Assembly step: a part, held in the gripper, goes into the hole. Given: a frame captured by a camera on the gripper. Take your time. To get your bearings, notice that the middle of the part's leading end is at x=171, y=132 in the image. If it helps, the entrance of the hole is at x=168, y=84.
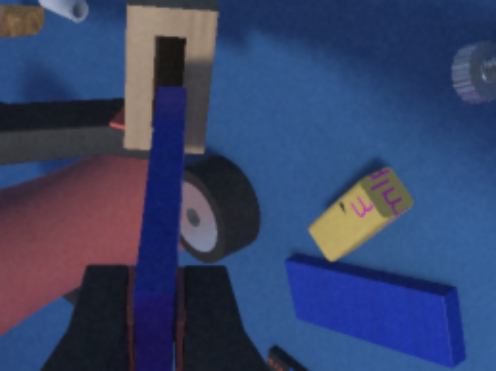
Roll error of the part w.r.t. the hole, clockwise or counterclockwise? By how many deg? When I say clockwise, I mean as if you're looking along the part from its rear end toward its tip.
counterclockwise, 2°
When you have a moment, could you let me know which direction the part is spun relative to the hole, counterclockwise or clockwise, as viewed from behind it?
Counterclockwise
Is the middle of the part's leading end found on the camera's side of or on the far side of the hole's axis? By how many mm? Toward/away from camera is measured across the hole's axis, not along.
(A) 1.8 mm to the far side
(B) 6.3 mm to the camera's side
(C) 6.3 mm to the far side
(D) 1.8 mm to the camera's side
C
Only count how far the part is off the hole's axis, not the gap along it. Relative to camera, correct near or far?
Near
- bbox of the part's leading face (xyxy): [157, 85, 186, 174]
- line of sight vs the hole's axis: 29°
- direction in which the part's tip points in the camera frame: [0.06, -0.67, 0.74]
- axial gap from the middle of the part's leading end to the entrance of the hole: 11.8 mm
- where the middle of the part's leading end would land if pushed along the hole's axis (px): x=173, y=107
